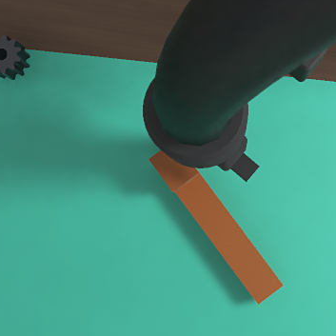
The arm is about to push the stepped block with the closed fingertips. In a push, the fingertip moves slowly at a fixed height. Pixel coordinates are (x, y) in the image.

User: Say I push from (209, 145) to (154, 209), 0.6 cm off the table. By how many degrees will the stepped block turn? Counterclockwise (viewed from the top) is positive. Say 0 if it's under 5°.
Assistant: 37
